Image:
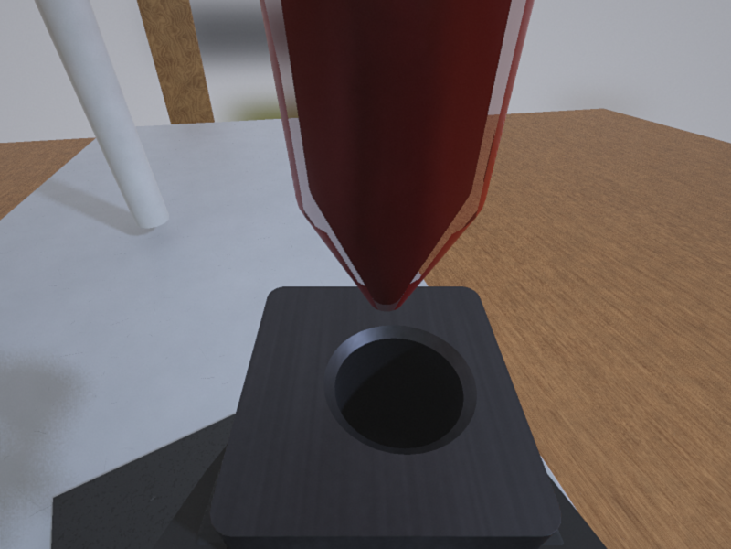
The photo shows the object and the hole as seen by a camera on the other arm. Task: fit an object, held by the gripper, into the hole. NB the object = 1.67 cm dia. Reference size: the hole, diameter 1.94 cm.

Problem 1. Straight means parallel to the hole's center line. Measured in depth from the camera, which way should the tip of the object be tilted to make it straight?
Toward the camera

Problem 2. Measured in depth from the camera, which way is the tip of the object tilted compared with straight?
Away from the camera

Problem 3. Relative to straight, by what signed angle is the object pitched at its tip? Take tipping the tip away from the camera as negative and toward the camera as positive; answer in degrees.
-6°

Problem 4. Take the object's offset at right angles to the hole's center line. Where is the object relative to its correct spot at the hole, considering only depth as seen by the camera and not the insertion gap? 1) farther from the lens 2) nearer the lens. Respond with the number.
2

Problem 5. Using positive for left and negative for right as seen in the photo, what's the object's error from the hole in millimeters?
+2.7 mm
